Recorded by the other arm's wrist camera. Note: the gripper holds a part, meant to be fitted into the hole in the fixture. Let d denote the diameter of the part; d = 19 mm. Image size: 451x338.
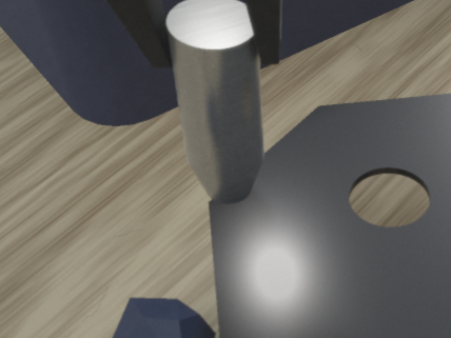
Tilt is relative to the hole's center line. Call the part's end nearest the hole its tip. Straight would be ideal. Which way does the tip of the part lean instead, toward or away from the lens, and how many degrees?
Toward the lens, 2°
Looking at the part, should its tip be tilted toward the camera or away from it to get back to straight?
away
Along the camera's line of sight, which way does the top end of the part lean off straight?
Away from the camera
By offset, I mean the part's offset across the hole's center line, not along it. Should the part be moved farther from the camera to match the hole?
No
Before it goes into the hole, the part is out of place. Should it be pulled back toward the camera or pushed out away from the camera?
Pulled back
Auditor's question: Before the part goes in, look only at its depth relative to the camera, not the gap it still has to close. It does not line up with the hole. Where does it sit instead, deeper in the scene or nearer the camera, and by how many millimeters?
Deeper in the scene, 6.1 mm
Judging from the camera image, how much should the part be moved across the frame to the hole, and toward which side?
41.2 mm toward the right
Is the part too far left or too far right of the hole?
left
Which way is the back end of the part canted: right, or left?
It's canted right.
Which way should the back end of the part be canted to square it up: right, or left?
It should be canted left.
